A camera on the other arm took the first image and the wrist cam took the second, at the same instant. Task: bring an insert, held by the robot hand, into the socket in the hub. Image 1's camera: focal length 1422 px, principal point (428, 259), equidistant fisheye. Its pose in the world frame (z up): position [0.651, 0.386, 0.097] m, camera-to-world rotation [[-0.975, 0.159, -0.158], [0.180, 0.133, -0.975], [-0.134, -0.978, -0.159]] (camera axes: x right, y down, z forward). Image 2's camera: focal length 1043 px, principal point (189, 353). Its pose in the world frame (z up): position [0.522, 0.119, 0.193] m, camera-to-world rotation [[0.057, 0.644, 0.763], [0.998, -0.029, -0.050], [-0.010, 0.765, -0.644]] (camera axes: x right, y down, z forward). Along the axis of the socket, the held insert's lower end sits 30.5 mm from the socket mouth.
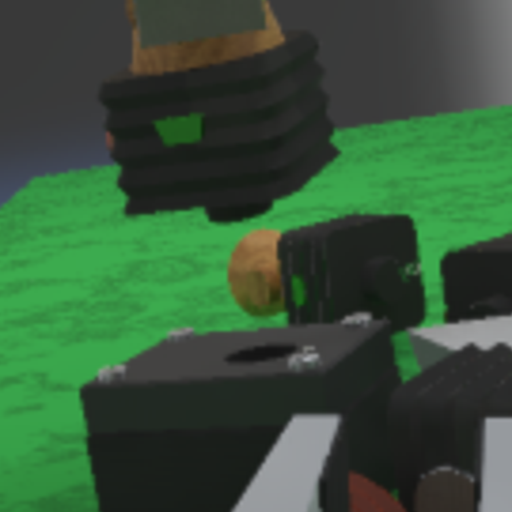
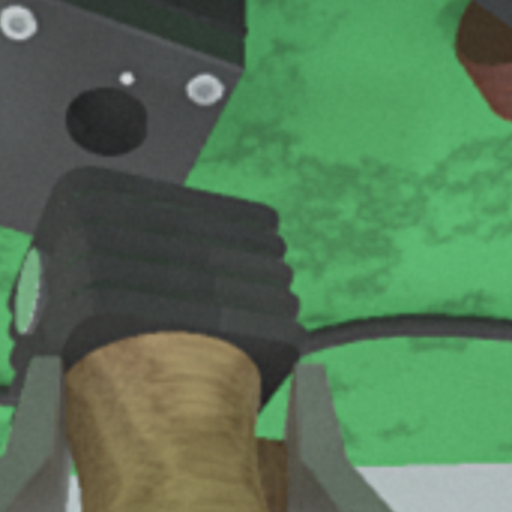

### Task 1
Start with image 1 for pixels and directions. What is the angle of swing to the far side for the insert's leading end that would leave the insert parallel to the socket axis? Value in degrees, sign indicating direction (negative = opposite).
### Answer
-8
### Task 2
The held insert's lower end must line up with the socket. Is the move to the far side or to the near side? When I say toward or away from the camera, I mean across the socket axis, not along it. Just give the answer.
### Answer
Far side
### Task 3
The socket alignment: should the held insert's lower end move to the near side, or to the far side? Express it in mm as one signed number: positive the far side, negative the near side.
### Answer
6.7
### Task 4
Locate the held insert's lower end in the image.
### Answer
(240, 213)
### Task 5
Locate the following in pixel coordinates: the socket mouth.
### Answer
(261, 353)
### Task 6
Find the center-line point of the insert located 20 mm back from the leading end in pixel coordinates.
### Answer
(220, 117)
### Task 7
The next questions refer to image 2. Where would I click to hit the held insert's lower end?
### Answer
(136, 236)
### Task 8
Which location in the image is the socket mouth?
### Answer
(107, 122)
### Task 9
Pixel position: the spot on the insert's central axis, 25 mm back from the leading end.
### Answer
(152, 355)
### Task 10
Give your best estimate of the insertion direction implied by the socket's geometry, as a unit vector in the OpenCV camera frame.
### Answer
[0.01, -0.76, 0.64]
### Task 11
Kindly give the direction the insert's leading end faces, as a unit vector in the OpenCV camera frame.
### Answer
[-0.13, -0.79, 0.60]
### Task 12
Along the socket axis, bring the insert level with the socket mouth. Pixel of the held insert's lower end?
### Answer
(143, 121)
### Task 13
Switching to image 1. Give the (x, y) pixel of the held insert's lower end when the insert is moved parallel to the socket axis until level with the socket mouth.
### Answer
(264, 360)
